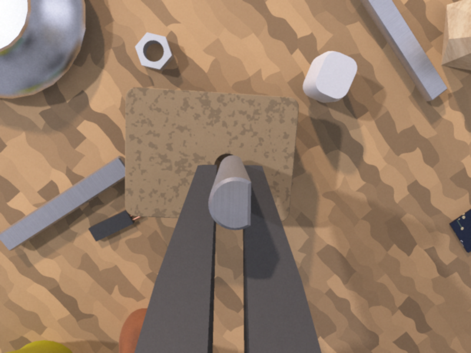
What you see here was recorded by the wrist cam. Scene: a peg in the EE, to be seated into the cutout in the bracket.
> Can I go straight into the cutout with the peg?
Not yet. Tilt the peg's back end 2.6 degrees right and 3.5 degrees toward the bottom of the picture, pivoting on its tip. Twist it 2.7 degrees clockwise, as seen from its back end. Shift the peg 2.1 mm left. Then slide it straight in.
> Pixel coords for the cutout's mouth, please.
[227, 166]
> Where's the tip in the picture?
[232, 168]
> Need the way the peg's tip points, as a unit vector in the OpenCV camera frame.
[-0.02, -0.12, 0.99]
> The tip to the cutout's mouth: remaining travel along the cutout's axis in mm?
Can't tell exactly from nearly end-on: roughly 1 to 18 mm. A side view would settle it.
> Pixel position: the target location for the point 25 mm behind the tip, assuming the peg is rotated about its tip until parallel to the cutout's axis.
[236, 178]
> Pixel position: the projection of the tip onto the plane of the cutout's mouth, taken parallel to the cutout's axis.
[231, 165]
